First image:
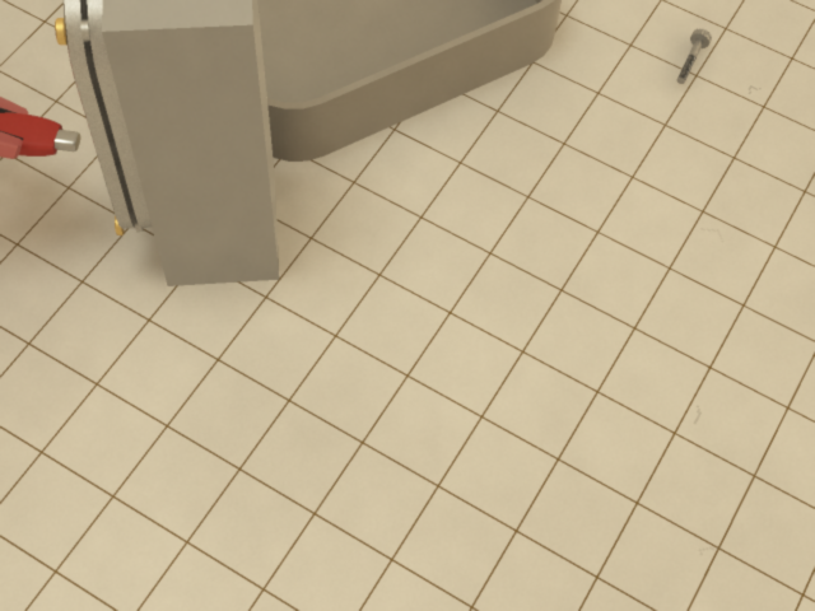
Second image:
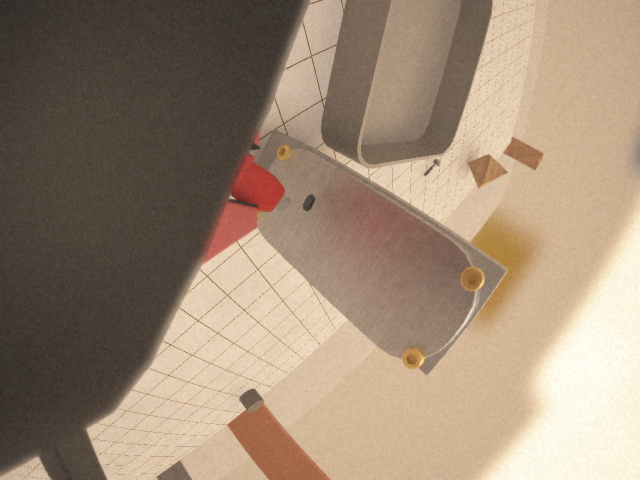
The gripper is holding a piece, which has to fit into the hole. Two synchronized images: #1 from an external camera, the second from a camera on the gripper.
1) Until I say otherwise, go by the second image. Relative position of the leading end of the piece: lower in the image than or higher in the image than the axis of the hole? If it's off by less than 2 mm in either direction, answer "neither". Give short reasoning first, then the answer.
Tip at [284, 204], hole at [308, 202]
Gap along the axis ≈ 9.4 mm
Pushed straight in, it lands at [302, 209]
Its miss has a component of 7.9 px toward the bottom of the picture
Scale that way ≈ 2.75 px/mm
Offset = 7.9 / 2.75 = 2.9 mm
Final answer: lower
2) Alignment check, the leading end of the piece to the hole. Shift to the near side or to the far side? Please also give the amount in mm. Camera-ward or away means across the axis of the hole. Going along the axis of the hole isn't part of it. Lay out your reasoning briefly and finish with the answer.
The second image: tip at [284, 204], hole at [308, 202]
The first image: tip at [77, 142], hole at [110, 129]
Let g be the gap along the axis, d the offset away from the second image's camera, and s the offset downward in the second image
s ≈ 2.9 mm
In the second image it looks 7.6 mm out along the axis: 0.66 g + 0.76 d - 0.02 s = 7.6
In the first image it looks 9.5 mm out along the axis: 0.99 g - 0.08 d + 0.12 s = 9.5
Solving: g = 9.4 mm, d = 1.9 mm
Final answer: near side, 1.9 mm
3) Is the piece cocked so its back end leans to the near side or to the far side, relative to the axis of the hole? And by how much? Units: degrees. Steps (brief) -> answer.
Tip at [284, 204]
20 mm back along its center line: [246, 181]
If it were straight, that would be at [238, 194]
The difference has a component of 3.1 px to the near side
At about 1.98 px/mm, that's 3.1 / 1.98 = 1.6 mm
Its back end leans asin(1.6 / 20) = 5° that way, so its tip points to the far side
Final answer: near side, 5°
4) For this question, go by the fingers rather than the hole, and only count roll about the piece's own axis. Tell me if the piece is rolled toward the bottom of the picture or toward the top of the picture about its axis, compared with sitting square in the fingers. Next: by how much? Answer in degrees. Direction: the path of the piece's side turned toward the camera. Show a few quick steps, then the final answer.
Across its tip, its midline runs from [280, 211] to [289, 198]
Square in the fingers, that would run from [283, 212] to [286, 197]
So it's rolled about 33° toward the bottom of the picture
Final answer: down, 33°
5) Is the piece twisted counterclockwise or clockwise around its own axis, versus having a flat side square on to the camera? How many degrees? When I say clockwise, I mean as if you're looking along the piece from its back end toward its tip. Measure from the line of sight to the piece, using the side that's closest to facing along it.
clockwise, 6°
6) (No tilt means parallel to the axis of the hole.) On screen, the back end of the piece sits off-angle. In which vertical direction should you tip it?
Down
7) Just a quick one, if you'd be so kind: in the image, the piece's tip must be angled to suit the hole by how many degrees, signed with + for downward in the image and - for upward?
-12°
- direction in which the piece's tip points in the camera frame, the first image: [0.99, 0.14, -0.02]
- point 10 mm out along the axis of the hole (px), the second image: [289, 197]
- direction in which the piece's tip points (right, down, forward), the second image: [0.45, 0.27, 0.85]
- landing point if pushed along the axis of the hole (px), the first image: [111, 140]
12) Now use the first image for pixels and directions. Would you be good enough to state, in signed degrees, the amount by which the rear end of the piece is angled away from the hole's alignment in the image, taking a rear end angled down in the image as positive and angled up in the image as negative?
-10°
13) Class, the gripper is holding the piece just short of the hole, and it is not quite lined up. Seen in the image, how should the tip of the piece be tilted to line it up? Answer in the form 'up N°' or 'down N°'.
up 10°
